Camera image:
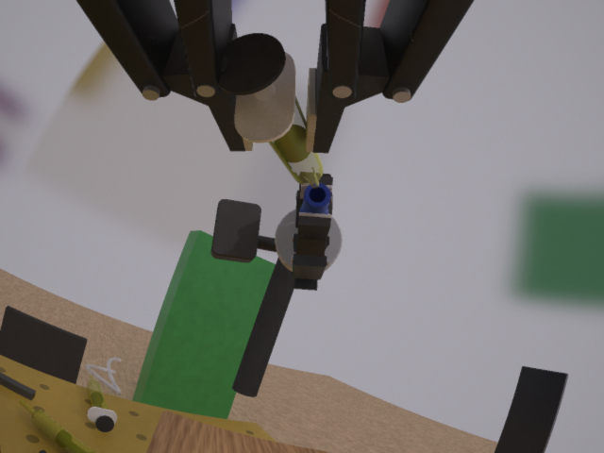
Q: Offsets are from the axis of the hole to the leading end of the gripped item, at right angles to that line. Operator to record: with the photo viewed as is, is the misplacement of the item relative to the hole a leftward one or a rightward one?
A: Leftward
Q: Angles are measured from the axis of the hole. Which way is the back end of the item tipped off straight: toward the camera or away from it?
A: The back end is tipped toward the camera.
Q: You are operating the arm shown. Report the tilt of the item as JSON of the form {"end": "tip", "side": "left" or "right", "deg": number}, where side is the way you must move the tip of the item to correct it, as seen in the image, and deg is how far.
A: {"end": "tip", "side": "left", "deg": 11}
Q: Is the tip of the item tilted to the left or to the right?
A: The tip is tilted to the right.
